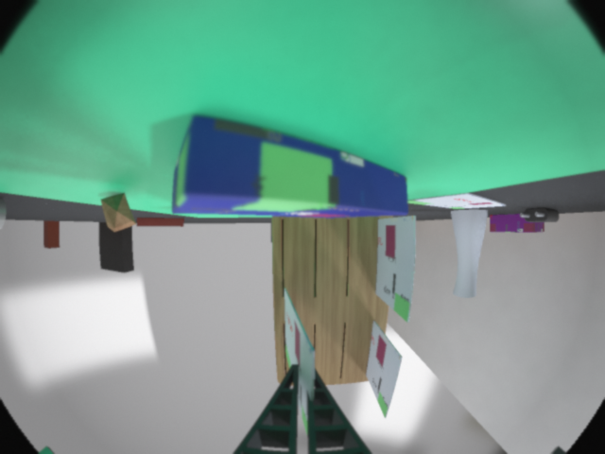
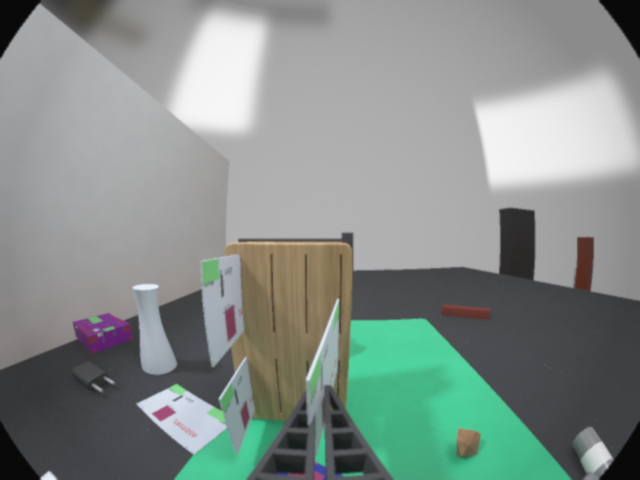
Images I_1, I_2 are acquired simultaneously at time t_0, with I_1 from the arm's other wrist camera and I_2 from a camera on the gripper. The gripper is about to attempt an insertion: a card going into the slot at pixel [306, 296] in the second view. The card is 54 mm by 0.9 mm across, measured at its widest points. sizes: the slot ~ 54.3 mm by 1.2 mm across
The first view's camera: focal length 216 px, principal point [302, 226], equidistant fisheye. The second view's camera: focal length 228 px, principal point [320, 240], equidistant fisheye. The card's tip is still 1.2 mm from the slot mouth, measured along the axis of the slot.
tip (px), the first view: [285, 323]
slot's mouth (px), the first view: [314, 354]
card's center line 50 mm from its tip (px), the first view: [296, 360]
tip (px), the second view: [337, 336]
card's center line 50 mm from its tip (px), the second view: [326, 380]
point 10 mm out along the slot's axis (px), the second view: [305, 300]
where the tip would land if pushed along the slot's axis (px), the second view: [337, 335]
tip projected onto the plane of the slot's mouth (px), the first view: [286, 322]
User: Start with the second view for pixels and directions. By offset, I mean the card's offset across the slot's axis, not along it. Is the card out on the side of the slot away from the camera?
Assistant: Yes
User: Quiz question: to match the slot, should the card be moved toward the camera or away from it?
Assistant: Toward it
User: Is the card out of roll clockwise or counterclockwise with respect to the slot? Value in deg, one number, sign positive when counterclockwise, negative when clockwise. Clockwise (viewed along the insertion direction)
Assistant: 0
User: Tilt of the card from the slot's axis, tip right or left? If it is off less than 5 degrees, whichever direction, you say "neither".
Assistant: right
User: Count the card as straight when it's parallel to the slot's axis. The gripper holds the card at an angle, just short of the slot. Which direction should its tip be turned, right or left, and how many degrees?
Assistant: Left, 10 degrees
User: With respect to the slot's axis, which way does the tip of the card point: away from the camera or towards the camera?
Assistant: towards
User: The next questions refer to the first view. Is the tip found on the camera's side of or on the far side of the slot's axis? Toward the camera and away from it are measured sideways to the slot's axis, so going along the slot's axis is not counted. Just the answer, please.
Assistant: camera's side
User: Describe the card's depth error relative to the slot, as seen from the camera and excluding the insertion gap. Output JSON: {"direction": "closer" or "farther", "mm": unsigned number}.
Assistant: {"direction": "closer", "mm": 28}
